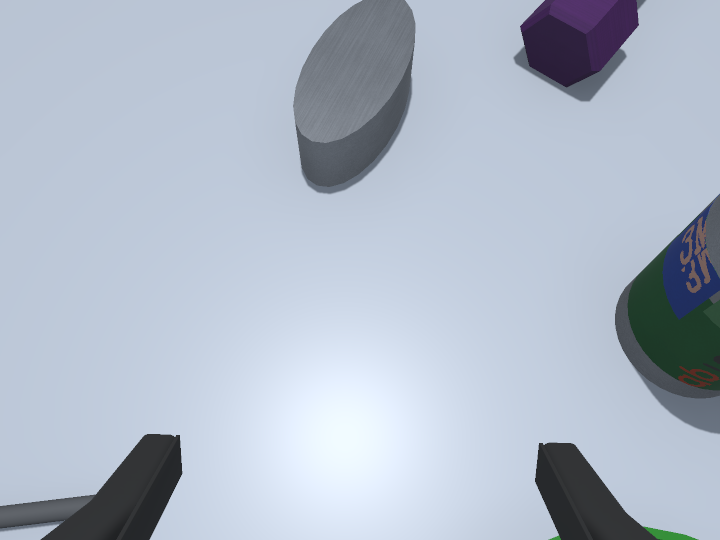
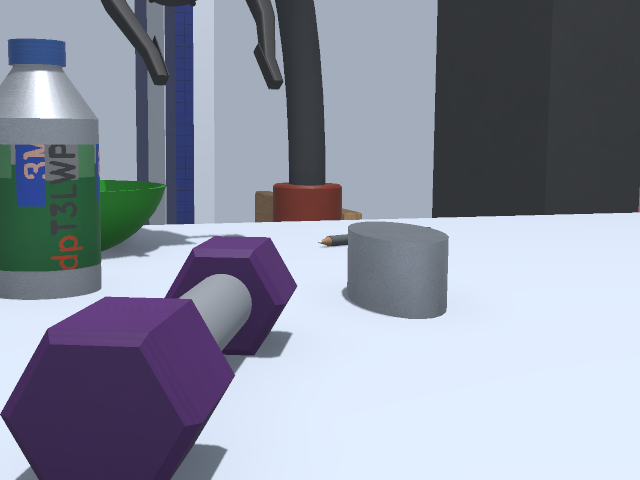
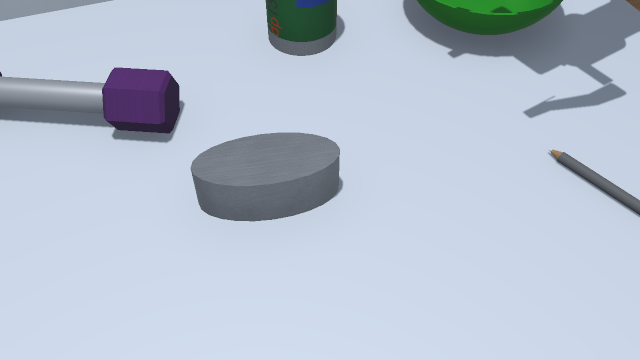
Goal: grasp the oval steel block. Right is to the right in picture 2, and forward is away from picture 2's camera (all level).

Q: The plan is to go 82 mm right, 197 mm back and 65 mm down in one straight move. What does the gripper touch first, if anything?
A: Nothing
